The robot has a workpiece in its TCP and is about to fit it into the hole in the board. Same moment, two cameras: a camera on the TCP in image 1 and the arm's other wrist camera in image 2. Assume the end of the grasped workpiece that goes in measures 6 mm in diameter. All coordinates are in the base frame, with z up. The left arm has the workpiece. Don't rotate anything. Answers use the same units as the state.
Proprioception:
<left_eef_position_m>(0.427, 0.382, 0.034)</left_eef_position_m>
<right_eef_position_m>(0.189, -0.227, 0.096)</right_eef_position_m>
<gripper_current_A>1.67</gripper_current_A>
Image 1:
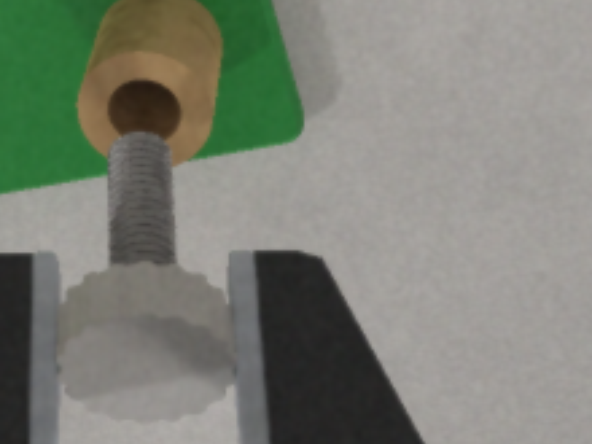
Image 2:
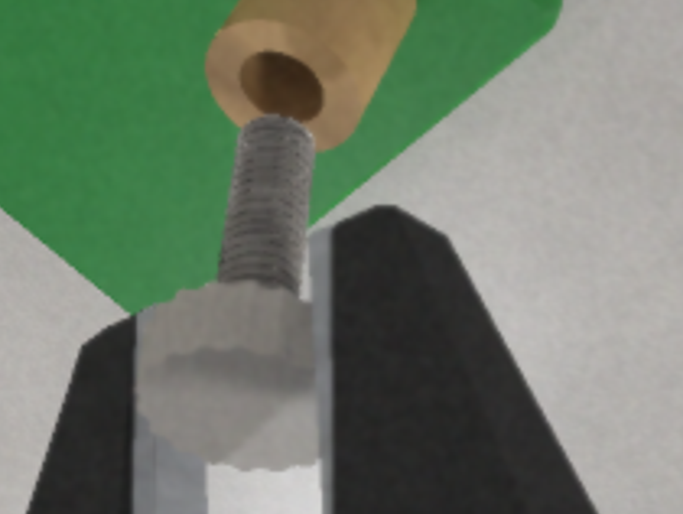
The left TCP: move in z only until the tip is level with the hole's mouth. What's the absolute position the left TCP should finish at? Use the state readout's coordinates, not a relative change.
(0.427, 0.382, 0.030)

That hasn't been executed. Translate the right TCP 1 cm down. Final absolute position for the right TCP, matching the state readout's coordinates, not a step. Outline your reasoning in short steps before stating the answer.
Now at (0.189, -0.227, 0.096)
Move by (0.000, 0.000, -0.010)
x: 0.189 + 0.000 = 0.189
y: -0.227 + 0.000 = -0.227
z: 0.096 - 0.010 = 0.086
Answer: (0.189, -0.227, 0.086)
